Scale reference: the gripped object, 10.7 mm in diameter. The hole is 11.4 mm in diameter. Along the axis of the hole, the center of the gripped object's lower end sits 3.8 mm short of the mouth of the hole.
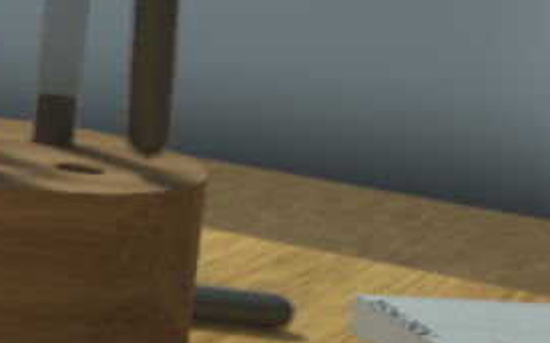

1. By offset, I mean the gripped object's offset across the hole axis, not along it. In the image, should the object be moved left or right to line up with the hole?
Left

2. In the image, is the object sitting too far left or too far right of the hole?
Right

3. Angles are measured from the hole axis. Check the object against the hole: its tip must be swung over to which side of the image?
Left

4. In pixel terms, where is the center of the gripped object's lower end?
(147, 158)

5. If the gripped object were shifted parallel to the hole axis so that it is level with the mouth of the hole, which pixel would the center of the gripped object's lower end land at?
(145, 175)
